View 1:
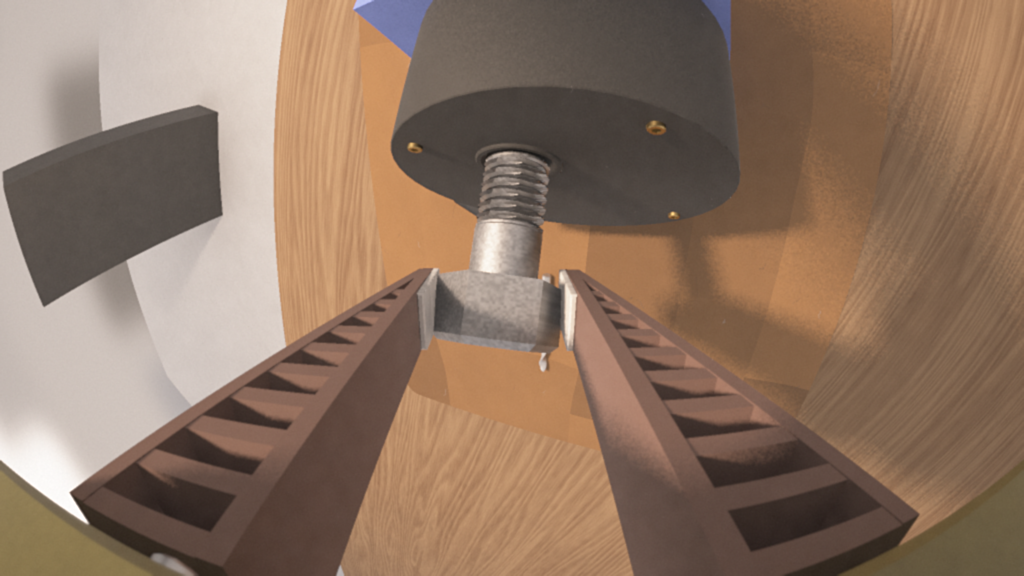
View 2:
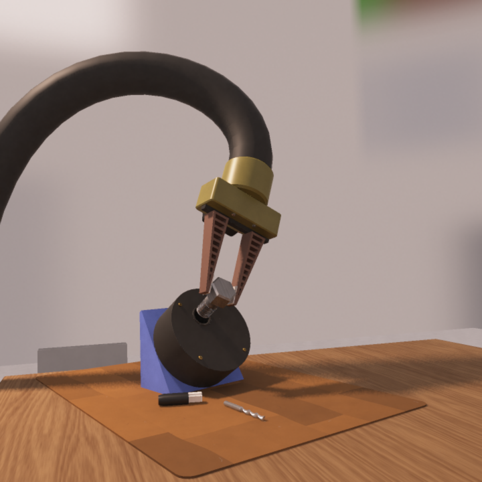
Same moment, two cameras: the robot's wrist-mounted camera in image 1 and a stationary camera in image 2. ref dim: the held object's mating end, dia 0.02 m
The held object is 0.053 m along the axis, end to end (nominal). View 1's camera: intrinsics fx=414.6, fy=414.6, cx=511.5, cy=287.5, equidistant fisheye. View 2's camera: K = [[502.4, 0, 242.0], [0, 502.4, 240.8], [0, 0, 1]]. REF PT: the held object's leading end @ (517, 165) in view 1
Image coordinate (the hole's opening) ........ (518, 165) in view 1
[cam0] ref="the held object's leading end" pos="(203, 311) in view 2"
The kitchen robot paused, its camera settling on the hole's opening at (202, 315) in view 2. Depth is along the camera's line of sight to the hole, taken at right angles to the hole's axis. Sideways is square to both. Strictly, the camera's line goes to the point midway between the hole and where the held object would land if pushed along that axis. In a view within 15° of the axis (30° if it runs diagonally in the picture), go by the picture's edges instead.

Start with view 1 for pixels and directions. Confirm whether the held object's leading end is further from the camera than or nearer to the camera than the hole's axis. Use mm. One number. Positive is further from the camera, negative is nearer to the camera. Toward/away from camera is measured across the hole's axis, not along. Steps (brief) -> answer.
View 1: leading end at (517, 165), hole at (518, 165)
View 2: leading end at (203, 311), hole at (202, 315)
Let g be the gap along the axis, d the offset away from view 1's camera, and s the offset to the right in view 1
s ≈ -0.3 mm
In view 1 it looks 0.0 mm out along the axis: 0.93 g + 0.37 d = 0.0
In view 2 it looks 4.3 mm out along the axis: 0.7 g - 0.6 d + 0.4 s = 4.3
Solving: g = 2.0 mm, d = -5.0 mm
Final answer: -5.0
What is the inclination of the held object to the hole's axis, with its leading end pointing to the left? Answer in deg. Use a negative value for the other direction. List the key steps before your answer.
Leading end at (517, 165)
50 mm back along its center line: (495, 334)
If it were straight, that would be at (497, 334)
The difference has a component of 2.4 px to the left
At about 3.61 px/mm, that's 2.4 / 3.61 = 0.7 mm
Its rear end leans asin(0.7 / 50) = 1° that way, so its leading end points to the right
Final answer: -1
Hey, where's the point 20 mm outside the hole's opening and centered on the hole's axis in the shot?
(511, 227)
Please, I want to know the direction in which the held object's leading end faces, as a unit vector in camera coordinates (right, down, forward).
[0.13, -0.98, 0.13]
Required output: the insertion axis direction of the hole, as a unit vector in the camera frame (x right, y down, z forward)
[0.12, -0.99, 0.08]
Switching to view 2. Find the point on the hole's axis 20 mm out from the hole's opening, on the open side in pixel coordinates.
(210, 307)
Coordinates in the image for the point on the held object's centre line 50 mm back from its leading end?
(223, 289)
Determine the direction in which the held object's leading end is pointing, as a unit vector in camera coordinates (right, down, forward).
[-0.54, 0.62, 0.57]
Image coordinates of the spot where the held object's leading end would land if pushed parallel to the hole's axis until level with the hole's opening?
(202, 312)
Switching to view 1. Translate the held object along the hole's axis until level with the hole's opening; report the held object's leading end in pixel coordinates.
(518, 159)
